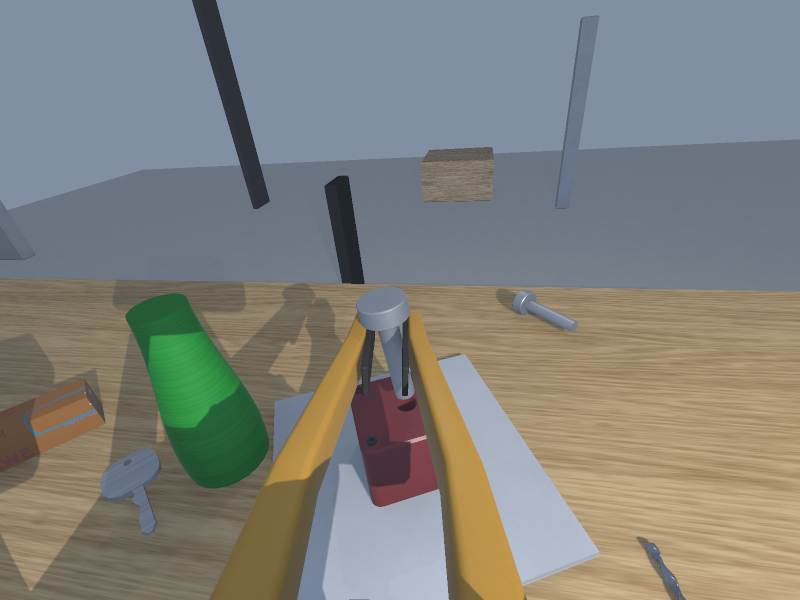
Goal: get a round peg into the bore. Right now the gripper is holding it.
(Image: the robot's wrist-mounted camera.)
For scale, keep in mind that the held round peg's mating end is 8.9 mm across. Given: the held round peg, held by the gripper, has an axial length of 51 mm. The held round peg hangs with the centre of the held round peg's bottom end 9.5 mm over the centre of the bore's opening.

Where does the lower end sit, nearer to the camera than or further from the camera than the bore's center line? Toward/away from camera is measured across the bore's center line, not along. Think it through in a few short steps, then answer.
Lower end at [405, 392], bore at [406, 403]
Gap along the axis ≈ 9.5 mm
Pushed straight in, it lands at [406, 406]
Its miss has a component of 3.6 px nearer to the camera
Scale that way ≈ 1.58 px/mm
Offset = 3.6 / 1.58 = 2.3 mm
Answer: nearer

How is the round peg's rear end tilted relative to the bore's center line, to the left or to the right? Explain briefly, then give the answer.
Lower end at [405, 392]
50 mm back along its center line: [381, 300]
If it were straight, that would be at [395, 298]
The difference has a component of 14.2 px to the left
At about 2.57 px/mm, that's 14.2 / 2.57 = 5.5 mm
Its rear end leans asin(5.5 / 50) = 6° that way, so its lower end points to the right
Answer: left

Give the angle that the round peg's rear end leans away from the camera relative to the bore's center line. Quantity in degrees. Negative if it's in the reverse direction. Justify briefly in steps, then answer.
If it were straight, the round peg would be seen about 45° from end-on
It's seen about 46° from end-on
Its rear end leans 46 - 45 = 1° further from the camera, so its lower end points nearer to the camera
Answer: 1
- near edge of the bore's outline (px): [407, 411]
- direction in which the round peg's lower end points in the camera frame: [0.18, 0.83, 0.52]
